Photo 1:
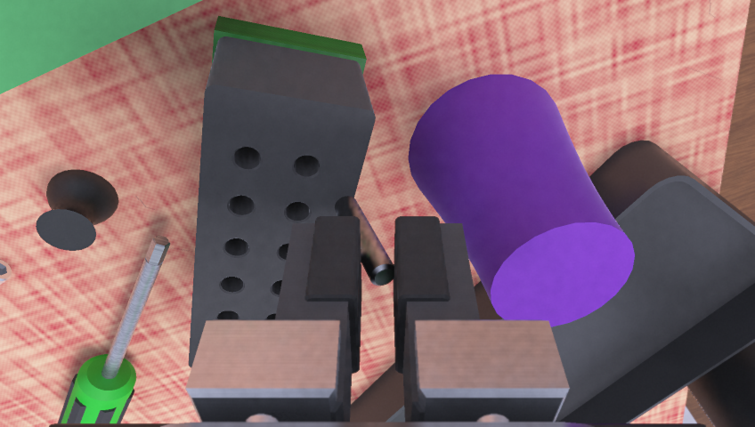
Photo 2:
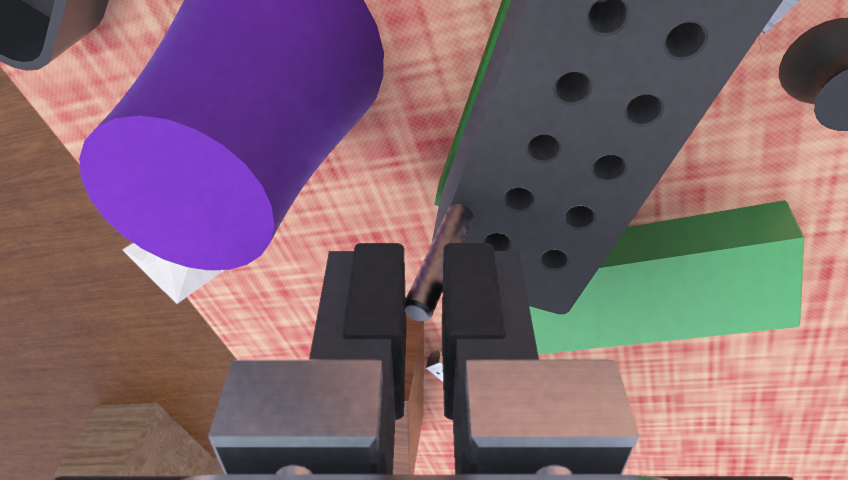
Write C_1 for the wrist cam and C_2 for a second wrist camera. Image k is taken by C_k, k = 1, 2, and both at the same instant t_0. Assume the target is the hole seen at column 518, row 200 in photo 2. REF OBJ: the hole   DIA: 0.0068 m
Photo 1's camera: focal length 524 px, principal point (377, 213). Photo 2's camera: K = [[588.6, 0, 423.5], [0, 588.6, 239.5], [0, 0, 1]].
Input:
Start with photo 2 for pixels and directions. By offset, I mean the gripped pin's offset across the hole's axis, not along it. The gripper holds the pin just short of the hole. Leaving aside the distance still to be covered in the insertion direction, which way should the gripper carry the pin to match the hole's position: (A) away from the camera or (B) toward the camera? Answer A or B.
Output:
B

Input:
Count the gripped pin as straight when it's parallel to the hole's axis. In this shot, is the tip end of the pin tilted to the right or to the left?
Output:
It's tilted to the right.

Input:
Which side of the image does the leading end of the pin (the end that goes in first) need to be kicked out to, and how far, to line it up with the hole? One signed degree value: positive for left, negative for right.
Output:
11°

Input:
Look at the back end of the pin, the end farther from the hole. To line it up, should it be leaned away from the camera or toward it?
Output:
Toward it

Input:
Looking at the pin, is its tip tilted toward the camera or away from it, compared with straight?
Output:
toward

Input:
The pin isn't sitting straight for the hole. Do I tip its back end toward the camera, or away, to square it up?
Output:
Toward

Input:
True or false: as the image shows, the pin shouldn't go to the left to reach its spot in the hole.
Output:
True
